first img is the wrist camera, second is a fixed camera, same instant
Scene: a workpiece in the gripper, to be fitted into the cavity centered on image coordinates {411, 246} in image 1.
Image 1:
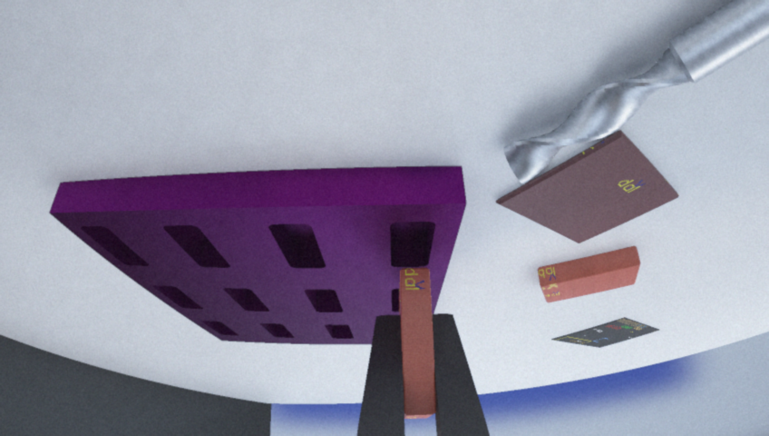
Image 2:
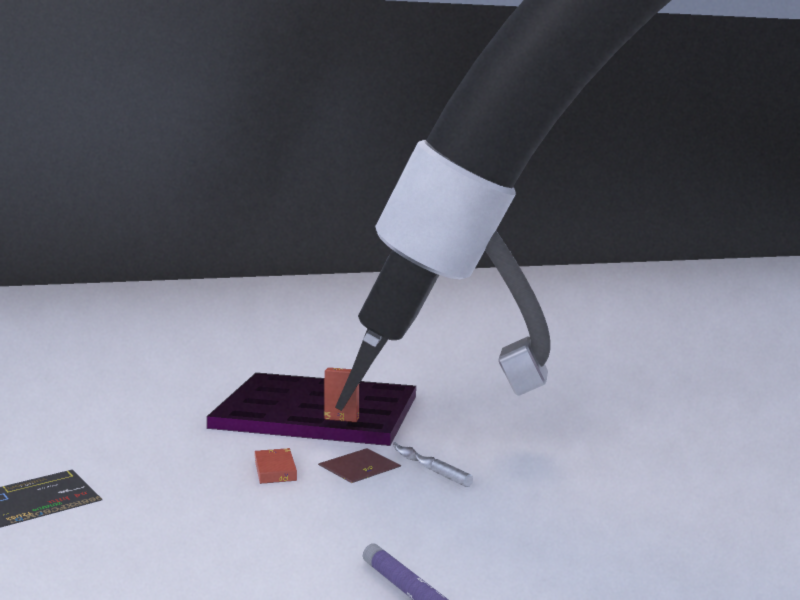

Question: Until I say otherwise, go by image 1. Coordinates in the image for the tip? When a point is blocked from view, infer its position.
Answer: x=412, y=282
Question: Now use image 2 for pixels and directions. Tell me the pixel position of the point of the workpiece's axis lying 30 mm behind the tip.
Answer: x=341, y=380
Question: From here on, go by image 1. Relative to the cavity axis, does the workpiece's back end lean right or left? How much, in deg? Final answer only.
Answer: 0.0°
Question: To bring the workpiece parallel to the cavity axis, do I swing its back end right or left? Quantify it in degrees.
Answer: 0.0°
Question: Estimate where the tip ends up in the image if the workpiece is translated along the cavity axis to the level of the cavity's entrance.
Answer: x=412, y=271
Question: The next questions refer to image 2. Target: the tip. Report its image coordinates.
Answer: x=341, y=419
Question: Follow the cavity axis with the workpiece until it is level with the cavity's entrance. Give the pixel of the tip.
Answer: x=341, y=423
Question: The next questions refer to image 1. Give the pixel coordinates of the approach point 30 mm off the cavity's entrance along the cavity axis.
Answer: x=415, y=365
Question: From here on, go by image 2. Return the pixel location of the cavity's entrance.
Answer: x=365, y=425
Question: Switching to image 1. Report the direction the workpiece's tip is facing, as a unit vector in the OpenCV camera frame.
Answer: [-0.01, -0.87, 0.49]
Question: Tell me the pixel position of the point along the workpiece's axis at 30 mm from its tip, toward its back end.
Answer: x=416, y=387
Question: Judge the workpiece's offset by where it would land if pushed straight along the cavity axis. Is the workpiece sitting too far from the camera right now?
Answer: Yes
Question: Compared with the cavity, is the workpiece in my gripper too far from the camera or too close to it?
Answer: It's too far from the camera.
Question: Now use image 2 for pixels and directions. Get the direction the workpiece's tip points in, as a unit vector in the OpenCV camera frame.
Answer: [-0.02, 0.97, 0.24]
